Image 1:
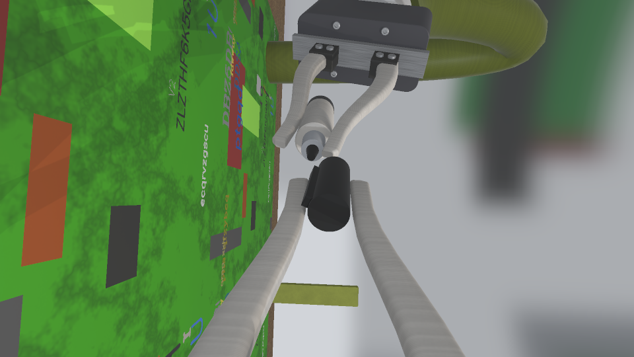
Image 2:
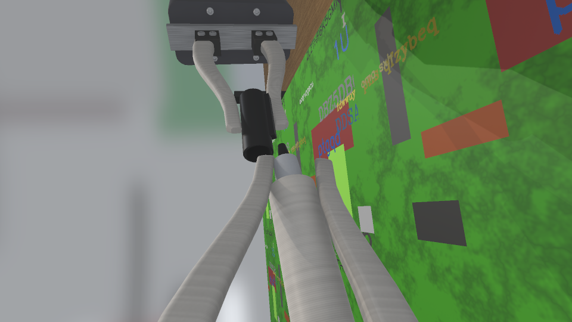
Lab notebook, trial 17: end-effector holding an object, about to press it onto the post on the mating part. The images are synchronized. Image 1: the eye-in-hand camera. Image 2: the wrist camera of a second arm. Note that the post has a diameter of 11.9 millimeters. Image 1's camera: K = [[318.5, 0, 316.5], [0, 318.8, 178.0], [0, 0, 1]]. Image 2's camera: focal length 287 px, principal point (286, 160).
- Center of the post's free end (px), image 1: (311, 157)
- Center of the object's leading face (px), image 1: (333, 171)
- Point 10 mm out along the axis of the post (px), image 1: (309, 165)
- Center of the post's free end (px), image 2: (281, 145)
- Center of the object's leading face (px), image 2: (258, 154)
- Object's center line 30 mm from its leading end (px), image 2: (253, 108)
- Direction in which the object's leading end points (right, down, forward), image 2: [0.14, 0.81, -0.58]
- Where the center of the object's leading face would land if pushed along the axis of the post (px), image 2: (258, 155)
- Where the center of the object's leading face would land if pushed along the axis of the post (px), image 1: (333, 170)
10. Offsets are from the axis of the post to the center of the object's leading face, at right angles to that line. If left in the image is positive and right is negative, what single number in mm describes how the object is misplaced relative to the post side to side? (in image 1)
-11 mm
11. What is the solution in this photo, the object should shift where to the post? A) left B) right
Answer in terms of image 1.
A
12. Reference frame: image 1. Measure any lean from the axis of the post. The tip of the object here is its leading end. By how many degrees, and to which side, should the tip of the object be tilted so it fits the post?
3° to the left
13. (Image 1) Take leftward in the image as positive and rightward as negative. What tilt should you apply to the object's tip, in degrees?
3°
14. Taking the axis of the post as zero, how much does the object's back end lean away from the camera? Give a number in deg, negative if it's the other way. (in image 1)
-1
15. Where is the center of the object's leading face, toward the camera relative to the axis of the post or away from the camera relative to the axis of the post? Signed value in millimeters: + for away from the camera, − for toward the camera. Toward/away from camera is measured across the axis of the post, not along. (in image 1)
5
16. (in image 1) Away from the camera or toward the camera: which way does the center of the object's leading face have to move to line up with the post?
Toward
